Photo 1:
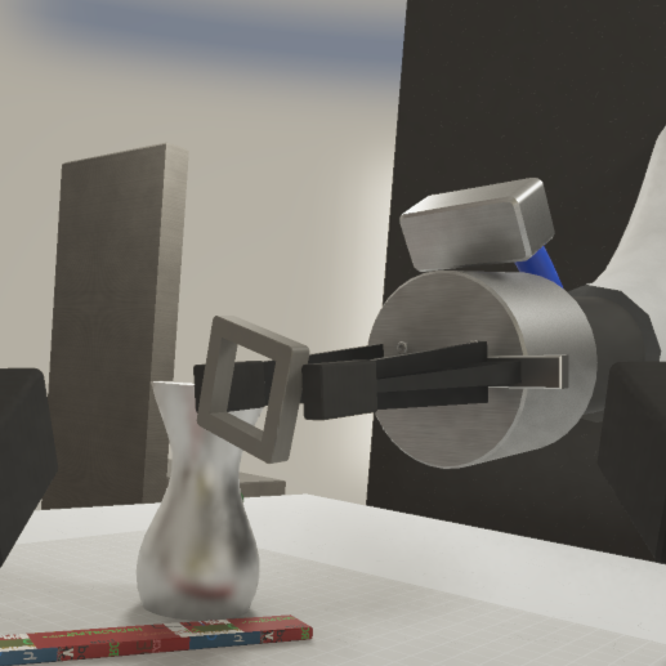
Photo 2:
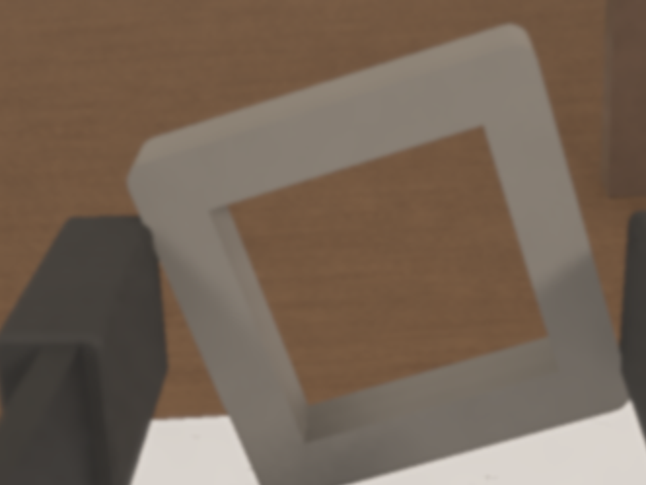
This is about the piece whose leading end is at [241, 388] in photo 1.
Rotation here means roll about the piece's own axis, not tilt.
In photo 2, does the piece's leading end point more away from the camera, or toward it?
away

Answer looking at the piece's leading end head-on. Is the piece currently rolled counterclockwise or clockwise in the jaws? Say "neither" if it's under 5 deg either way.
clockwise
